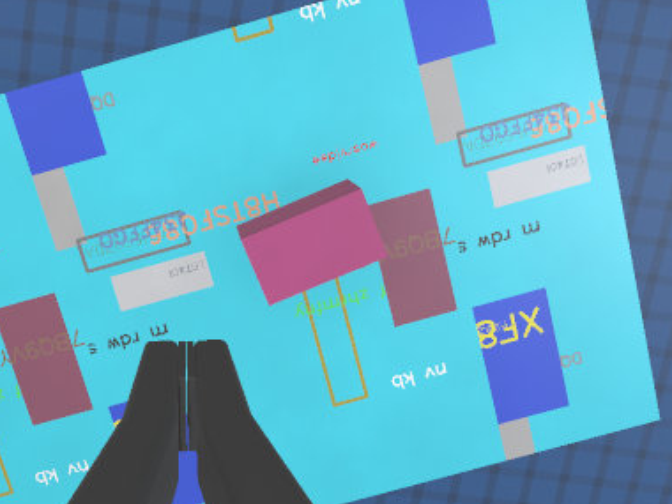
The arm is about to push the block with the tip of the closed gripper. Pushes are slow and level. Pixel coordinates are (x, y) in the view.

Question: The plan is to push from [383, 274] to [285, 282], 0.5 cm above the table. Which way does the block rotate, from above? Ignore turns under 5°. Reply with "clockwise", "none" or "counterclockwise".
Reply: clockwise
